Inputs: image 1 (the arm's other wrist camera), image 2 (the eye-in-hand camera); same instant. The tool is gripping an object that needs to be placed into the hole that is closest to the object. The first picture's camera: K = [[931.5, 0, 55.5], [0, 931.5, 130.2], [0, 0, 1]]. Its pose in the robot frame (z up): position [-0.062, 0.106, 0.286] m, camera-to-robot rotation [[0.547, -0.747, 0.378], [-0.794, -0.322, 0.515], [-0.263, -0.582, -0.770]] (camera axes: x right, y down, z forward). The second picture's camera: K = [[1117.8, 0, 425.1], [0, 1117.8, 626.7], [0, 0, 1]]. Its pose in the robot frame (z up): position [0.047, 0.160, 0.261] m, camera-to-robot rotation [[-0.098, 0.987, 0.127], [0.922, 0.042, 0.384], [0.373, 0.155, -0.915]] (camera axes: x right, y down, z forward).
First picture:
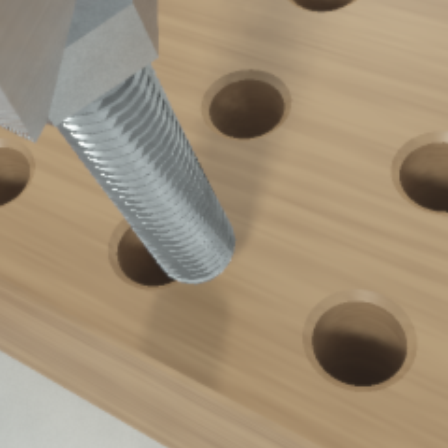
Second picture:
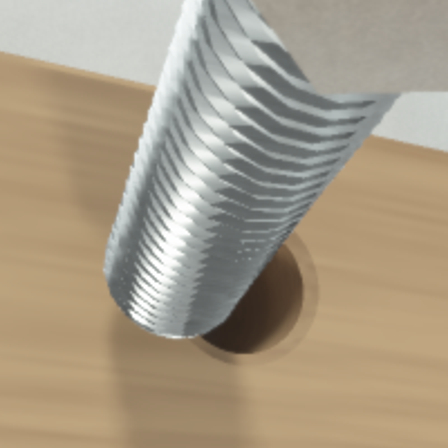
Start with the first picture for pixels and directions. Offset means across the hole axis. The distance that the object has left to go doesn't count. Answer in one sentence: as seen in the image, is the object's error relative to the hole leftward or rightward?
Its error is rightward.

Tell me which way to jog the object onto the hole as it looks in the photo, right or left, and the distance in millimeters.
Left, 9.6 millimeters

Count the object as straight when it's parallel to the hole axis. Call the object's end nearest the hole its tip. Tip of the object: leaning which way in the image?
Right

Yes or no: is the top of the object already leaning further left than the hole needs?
yes

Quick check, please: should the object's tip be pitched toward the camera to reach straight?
Yes

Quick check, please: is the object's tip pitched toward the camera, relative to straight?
No

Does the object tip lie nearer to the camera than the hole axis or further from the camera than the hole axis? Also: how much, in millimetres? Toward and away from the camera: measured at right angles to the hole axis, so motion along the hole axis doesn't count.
Nearer, 8.3 mm

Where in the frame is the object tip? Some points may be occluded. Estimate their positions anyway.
x=195, y=246

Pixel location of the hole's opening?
x=154, y=246

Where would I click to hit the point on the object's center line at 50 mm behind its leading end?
x=141, y=158

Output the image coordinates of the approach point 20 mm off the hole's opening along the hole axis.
x=139, y=205

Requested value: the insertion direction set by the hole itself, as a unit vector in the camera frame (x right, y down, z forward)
[0.26, 0.58, 0.77]

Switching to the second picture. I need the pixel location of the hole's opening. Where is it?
x=244, y=286

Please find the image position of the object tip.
x=171, y=274

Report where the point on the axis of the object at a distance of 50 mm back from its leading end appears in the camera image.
x=247, y=132

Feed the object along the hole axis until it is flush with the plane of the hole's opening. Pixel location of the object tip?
x=162, y=281

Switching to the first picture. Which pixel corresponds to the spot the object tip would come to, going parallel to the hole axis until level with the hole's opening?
x=200, y=262

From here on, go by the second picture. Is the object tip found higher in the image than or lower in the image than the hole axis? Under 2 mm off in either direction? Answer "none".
none
